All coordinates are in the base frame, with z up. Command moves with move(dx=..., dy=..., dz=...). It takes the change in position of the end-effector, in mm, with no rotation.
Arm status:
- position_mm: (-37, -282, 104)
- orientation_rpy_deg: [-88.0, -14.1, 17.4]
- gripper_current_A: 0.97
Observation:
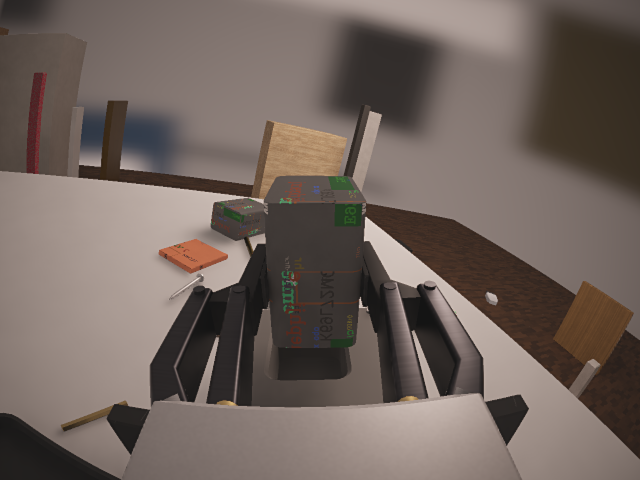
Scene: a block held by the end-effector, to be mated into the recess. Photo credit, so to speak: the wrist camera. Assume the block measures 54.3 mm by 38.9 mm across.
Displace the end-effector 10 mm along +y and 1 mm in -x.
move(dx=-1, dy=10, dz=0)
